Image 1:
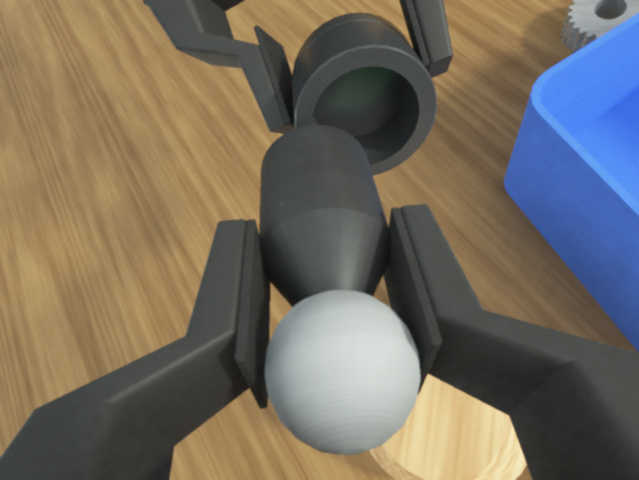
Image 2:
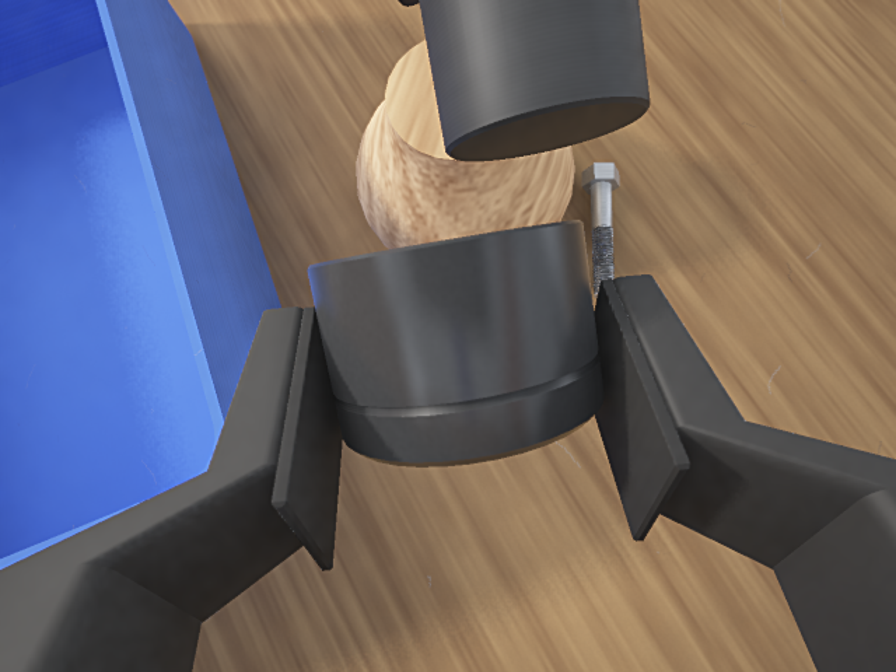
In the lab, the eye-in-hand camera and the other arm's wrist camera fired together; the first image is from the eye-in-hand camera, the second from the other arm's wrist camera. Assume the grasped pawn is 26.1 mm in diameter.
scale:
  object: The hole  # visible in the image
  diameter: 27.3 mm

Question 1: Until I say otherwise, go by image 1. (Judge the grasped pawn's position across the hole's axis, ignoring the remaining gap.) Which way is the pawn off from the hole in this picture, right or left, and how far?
Left, 14.8 mm
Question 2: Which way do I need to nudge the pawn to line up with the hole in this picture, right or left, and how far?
Right, 14.8 mm
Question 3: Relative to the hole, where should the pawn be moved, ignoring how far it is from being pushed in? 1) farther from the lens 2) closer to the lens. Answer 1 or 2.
2
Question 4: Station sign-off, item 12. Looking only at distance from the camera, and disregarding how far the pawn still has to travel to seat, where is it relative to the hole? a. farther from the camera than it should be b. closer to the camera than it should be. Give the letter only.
a
